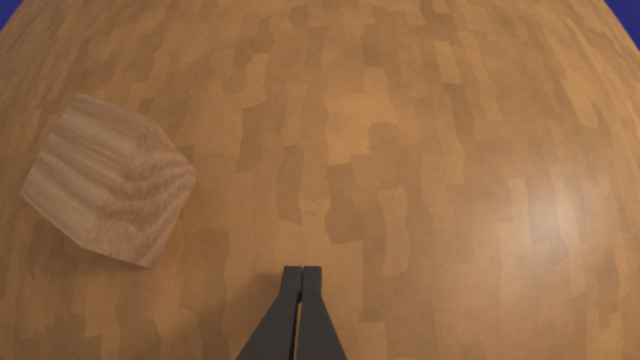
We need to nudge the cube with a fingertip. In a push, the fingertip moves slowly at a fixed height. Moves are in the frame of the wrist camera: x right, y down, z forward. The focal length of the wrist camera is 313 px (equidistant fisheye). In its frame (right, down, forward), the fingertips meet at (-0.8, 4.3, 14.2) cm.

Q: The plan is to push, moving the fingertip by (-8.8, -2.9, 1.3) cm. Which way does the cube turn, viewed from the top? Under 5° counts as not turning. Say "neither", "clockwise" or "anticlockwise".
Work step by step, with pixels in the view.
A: The push goes from (303, 272) to (146, 206).
In the view, it goes mostly left.
The center of mass is at (110, 183). Projected to the push's height, it's at (132, 197).
The push's line passes through the center of mass.
Pushing left, through the center of mass, slides it with almost no turn.
Answer: neither
